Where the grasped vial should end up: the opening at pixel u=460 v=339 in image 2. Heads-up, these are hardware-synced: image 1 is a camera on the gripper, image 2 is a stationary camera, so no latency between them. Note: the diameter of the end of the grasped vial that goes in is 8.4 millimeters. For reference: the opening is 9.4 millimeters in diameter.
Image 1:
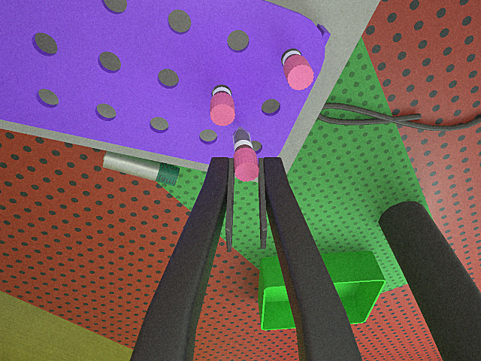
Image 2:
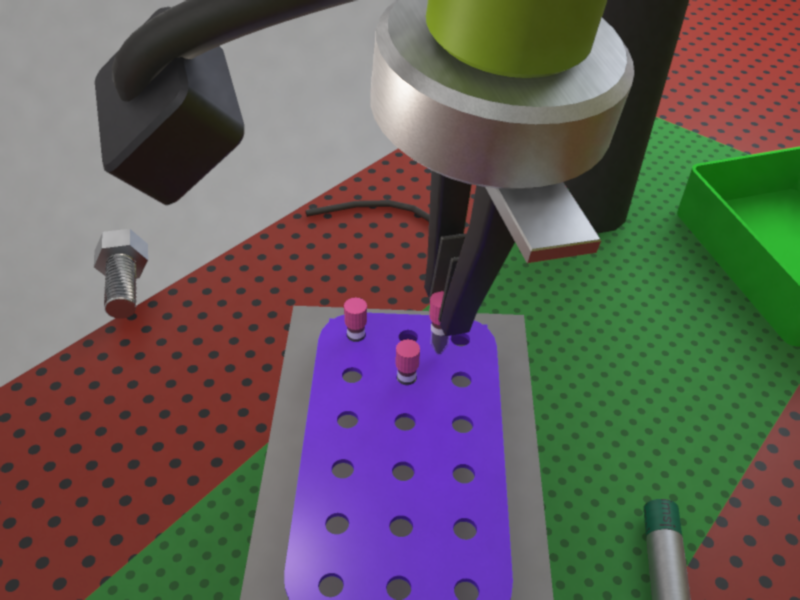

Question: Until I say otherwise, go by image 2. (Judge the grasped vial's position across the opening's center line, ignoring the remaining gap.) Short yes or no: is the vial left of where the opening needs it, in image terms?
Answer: Yes
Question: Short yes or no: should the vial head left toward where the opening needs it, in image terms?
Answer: No
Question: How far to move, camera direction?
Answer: 12.0 mm away from the camera.
